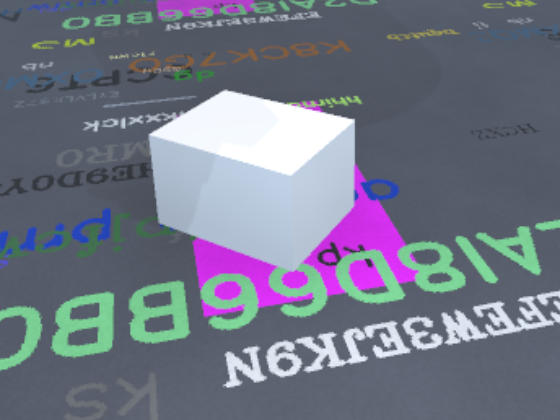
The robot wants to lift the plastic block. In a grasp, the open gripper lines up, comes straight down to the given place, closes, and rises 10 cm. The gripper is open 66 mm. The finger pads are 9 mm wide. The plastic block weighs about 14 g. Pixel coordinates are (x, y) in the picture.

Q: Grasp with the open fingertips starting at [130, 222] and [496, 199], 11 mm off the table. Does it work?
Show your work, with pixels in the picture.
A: Way in: clear.
The fingers overlap it by 9 mm from their tips.
They only catch its edge, so the first finger pushes it aside.
Answer: No
